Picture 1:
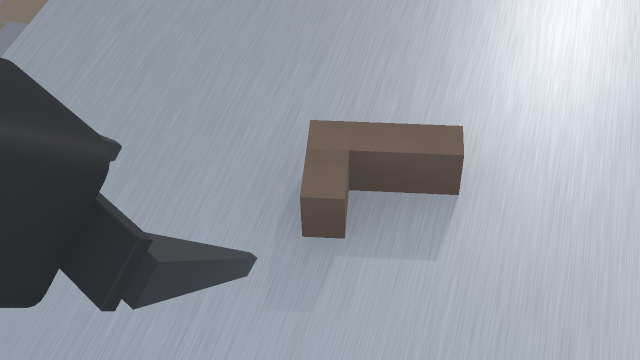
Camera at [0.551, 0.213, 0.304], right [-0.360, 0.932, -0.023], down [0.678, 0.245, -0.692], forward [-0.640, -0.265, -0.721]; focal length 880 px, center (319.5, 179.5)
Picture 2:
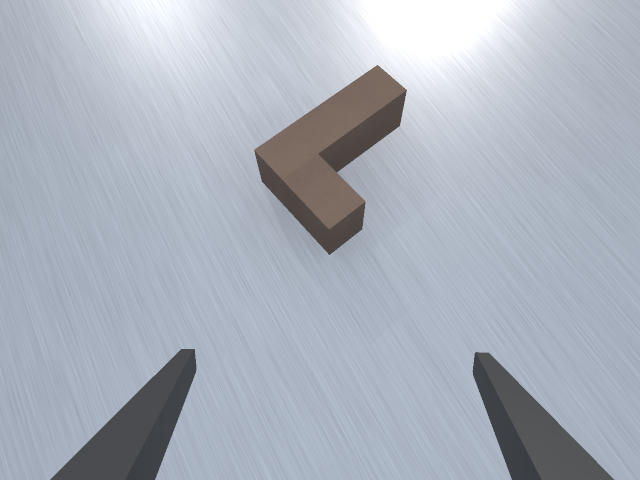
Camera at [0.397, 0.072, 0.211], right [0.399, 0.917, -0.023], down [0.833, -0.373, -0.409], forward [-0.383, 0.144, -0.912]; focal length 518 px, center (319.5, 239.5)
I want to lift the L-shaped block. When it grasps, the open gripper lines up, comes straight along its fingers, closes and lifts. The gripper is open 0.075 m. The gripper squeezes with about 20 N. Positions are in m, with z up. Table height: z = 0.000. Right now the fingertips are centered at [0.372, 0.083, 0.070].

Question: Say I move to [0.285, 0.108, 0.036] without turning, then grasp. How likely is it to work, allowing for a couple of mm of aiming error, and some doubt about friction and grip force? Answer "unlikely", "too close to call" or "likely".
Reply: unlikely

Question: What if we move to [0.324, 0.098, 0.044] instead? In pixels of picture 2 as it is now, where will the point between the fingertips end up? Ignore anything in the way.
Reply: [315, 232]

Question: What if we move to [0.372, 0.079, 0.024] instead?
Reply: [321, 391]
